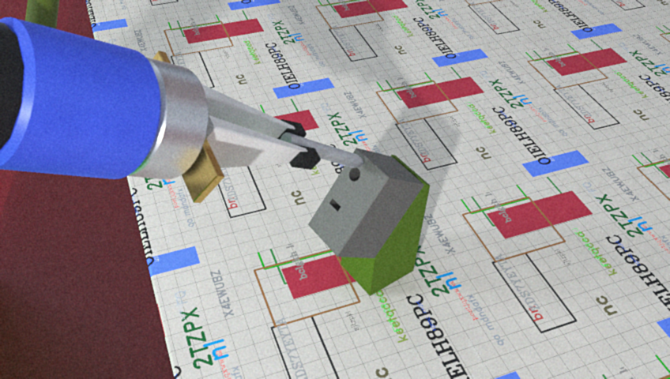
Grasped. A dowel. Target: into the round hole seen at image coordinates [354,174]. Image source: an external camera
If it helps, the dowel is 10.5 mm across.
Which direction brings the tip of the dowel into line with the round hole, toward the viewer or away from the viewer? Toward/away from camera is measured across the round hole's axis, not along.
Away

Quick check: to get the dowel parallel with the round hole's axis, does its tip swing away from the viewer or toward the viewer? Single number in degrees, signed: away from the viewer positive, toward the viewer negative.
1

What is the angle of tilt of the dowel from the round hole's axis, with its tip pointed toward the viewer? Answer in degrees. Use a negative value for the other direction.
1

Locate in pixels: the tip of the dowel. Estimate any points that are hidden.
(359, 162)

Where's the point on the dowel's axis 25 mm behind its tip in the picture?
(338, 156)

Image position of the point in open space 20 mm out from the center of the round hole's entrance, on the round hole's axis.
(338, 171)

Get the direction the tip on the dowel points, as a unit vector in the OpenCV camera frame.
[0.64, 0.15, 0.75]

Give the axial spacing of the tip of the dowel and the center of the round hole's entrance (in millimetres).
5.5
